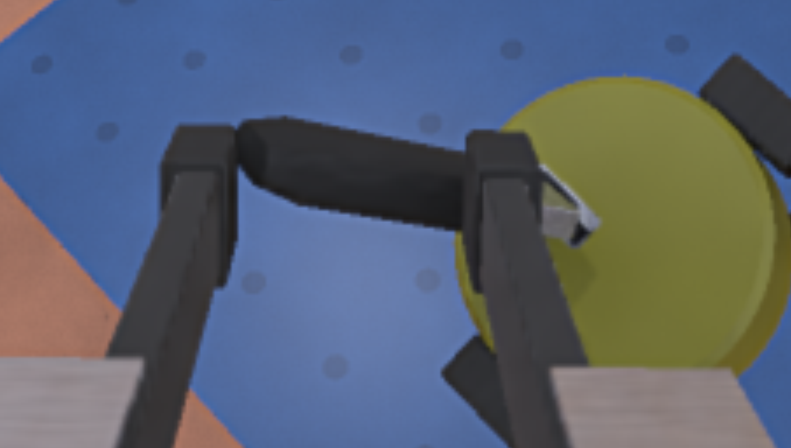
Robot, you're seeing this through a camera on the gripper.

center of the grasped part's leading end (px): (555, 208)
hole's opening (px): (557, 206)
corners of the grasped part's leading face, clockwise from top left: (540, 176), (582, 212), (571, 241), (529, 204)
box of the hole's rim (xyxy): [517, 165, 598, 247]
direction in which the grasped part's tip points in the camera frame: [0.86, 0.21, 0.47]
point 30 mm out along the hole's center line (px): (482, 156)
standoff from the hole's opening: 0.47 cm
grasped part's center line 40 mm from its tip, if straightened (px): (447, 137)
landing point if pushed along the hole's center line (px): (565, 214)

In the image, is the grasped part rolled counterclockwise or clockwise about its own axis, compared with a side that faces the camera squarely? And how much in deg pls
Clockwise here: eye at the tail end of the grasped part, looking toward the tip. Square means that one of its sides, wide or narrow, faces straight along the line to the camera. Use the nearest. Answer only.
clockwise, 19.6 deg

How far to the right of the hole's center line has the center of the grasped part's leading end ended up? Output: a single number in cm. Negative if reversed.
0.12

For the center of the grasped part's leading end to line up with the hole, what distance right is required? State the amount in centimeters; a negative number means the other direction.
-0.12

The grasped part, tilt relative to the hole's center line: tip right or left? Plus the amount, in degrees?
right, 34.0 deg

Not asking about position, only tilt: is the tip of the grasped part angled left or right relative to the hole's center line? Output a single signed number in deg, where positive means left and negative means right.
-34.0

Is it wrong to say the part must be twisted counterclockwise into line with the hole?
Yes

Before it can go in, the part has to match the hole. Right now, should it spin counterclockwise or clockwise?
clockwise

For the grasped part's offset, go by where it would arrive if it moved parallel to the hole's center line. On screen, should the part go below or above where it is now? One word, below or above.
above

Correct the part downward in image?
No
